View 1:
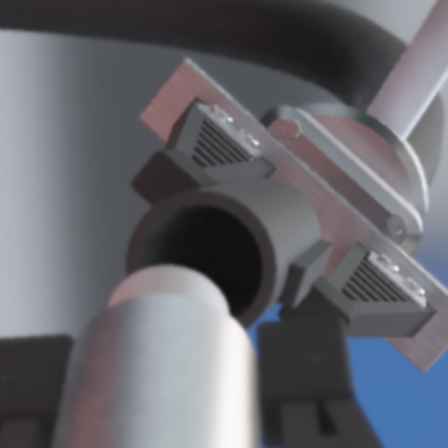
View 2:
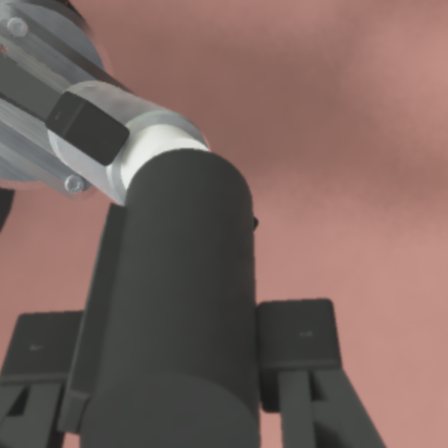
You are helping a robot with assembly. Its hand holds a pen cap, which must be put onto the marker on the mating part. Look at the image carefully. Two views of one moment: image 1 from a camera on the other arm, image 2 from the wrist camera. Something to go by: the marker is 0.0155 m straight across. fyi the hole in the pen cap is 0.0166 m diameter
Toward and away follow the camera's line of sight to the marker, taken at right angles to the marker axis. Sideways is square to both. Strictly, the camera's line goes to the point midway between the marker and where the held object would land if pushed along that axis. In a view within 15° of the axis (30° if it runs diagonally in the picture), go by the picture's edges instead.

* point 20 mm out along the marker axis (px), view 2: (239,212)
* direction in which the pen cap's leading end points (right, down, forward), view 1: [-0.12, 0.20, -0.97]
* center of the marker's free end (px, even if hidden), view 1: (170,287)
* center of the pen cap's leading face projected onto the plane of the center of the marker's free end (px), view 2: (169,193)
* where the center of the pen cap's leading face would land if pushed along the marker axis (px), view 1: (199,309)
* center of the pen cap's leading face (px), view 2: (189,206)
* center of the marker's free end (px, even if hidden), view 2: (194,186)
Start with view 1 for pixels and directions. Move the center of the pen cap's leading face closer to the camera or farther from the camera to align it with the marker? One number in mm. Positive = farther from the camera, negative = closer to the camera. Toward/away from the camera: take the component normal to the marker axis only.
-2.9
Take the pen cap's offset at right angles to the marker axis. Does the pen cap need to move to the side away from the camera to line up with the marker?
No
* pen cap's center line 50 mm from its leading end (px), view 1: (257,239)
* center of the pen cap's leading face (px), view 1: (200,268)
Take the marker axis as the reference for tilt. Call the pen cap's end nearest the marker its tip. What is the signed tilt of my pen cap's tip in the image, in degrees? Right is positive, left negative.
-12°
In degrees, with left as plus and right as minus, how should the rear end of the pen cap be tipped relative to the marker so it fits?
+12°
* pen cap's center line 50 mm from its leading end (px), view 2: (174,401)
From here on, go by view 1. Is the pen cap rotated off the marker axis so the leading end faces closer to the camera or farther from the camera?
closer
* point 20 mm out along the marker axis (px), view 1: (176,211)
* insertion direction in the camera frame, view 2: [-0.40, -0.35, 0.85]
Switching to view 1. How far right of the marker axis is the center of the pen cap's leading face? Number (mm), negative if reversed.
3.6
